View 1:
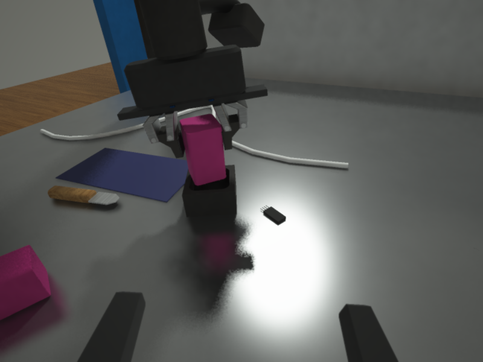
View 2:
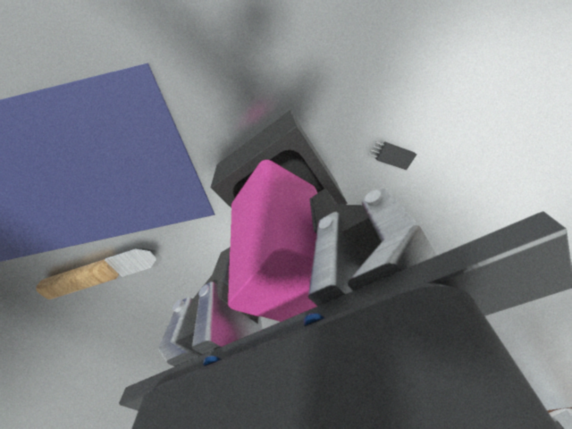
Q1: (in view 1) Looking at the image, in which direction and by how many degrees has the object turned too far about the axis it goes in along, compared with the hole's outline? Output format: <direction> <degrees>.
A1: counterclockwise 20
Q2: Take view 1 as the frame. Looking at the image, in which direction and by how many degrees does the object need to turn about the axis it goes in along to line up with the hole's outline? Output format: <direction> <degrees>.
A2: clockwise 20
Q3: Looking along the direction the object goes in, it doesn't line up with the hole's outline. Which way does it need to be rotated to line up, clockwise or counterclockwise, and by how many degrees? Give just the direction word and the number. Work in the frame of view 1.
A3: clockwise 20
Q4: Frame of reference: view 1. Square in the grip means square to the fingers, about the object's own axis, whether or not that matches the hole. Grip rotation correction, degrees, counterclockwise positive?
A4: -17°
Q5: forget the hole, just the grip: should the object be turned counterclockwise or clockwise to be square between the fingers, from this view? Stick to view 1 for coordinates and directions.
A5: clockwise
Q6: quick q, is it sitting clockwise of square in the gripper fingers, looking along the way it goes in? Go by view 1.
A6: no
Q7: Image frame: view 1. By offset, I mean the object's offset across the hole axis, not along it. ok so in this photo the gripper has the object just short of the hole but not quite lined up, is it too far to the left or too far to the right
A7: too far to the left
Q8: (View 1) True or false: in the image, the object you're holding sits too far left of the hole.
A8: True
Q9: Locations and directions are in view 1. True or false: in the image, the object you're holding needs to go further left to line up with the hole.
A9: False
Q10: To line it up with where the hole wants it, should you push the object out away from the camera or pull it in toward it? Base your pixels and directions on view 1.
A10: Pull in
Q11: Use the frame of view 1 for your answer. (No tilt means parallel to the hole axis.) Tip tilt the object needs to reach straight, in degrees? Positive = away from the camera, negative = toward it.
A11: -4°
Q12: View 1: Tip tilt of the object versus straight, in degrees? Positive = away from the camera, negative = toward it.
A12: +4°
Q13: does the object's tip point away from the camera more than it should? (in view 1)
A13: yes
